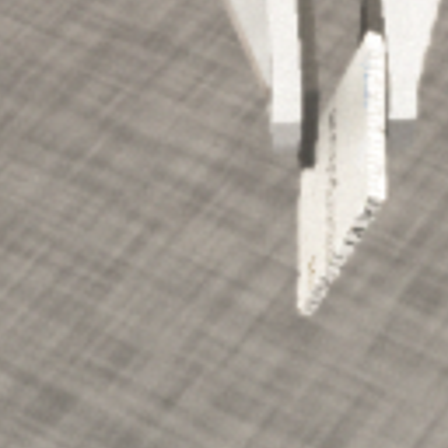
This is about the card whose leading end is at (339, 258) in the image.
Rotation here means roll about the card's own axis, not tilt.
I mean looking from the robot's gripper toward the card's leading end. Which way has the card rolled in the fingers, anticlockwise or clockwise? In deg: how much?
anticlockwise, 21.0°

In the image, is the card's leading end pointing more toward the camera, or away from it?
toward

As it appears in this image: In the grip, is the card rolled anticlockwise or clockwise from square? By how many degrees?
clockwise, 21.0°

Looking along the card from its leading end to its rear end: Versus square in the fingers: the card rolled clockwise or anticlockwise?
clockwise
